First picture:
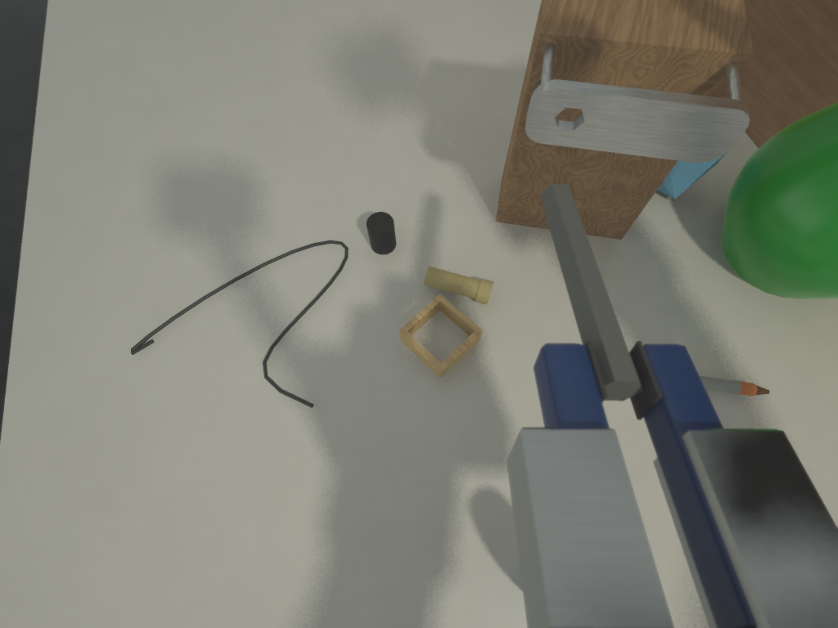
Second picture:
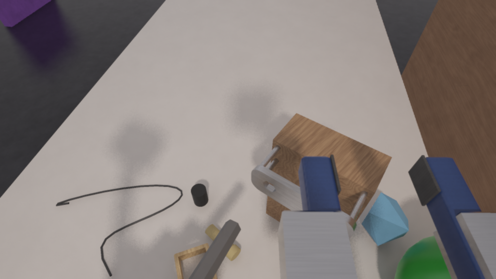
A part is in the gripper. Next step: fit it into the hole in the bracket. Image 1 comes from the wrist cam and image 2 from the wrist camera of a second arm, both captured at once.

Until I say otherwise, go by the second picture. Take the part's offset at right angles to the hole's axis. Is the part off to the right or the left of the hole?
It's off to the left.

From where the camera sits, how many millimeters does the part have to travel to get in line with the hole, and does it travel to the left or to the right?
3 mm, to the right

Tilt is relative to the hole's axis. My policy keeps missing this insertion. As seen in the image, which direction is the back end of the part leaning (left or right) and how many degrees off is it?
Right, 6 degrees

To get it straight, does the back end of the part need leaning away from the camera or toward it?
Away from the camera

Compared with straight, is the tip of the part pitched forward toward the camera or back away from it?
The tip is pitched back away from the camera.
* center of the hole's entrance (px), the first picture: (569, 119)
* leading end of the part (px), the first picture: (556, 196)
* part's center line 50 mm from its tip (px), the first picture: (584, 283)
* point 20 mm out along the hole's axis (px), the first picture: (567, 151)
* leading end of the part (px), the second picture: (233, 225)
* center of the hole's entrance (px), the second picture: (269, 186)
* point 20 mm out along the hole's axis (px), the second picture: (255, 203)
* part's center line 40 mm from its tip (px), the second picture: (205, 270)
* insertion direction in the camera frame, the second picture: [0.58, -0.61, 0.54]
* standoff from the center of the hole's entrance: 45 mm
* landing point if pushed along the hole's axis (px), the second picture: (265, 184)
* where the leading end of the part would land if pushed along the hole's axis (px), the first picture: (562, 118)
